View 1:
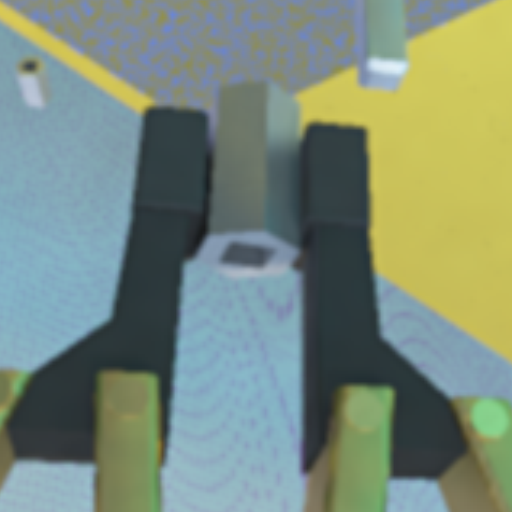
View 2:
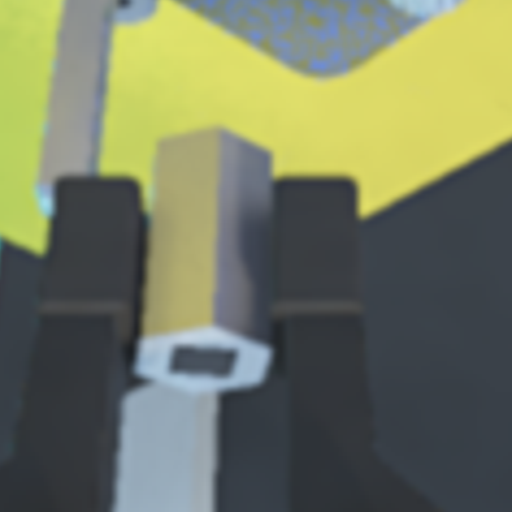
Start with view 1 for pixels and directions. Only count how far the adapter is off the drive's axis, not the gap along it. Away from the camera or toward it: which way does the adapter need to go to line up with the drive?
toward

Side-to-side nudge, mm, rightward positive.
19.4 mm

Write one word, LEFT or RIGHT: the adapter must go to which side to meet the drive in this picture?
RIGHT

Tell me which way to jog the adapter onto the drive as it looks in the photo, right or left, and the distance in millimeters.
Right, 19.4 millimeters

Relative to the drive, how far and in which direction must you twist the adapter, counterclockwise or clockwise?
Twist it 9.9° counterclockwise.

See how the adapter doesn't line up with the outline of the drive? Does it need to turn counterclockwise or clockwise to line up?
counterclockwise

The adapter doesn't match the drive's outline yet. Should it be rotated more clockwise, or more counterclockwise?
It should be rotated more counterclockwise.
